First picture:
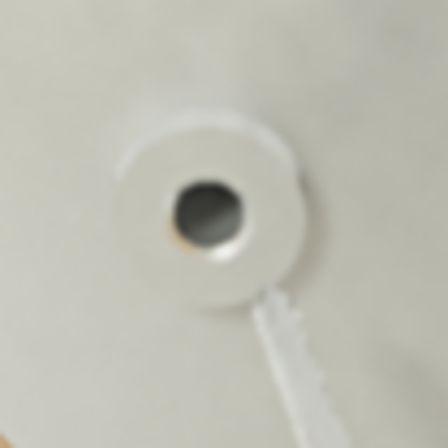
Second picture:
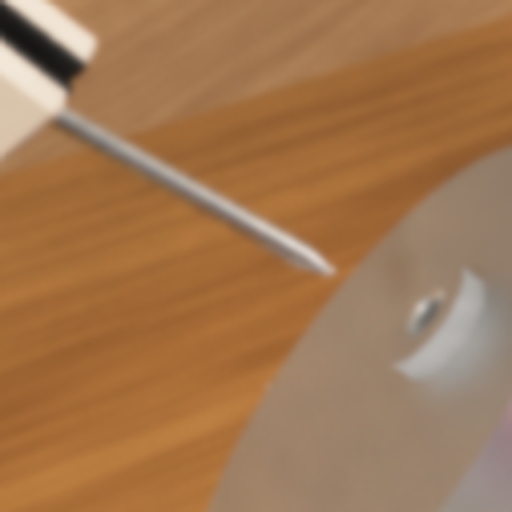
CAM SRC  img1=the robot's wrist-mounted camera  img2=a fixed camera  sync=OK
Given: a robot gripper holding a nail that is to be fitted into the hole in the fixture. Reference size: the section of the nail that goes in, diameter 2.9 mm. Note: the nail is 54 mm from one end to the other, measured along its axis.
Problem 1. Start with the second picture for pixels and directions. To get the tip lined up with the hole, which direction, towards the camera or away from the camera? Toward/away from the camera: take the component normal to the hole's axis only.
towards

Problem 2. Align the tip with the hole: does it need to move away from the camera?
no

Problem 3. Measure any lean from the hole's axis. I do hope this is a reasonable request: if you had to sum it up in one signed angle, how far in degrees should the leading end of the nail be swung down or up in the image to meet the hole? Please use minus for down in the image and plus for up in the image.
-6°

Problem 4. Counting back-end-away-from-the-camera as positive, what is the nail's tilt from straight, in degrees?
7 degrees

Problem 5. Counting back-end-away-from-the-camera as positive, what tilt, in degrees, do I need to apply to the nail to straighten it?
-7 degrees

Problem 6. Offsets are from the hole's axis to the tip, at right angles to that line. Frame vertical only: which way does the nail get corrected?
Toward the top

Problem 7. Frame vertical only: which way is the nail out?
Toward the bottom
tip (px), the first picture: (264, 284)
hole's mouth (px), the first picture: (208, 218)
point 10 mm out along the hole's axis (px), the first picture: (205, 274)
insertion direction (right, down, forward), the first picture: [-0.04, -0.52, 0.86]
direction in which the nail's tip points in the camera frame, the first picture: [-0.21, -0.51, 0.84]
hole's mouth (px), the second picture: (425, 313)
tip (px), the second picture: (333, 273)
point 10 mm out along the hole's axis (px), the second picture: (361, 267)
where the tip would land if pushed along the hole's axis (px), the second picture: (405, 325)
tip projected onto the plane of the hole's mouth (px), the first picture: (265, 220)
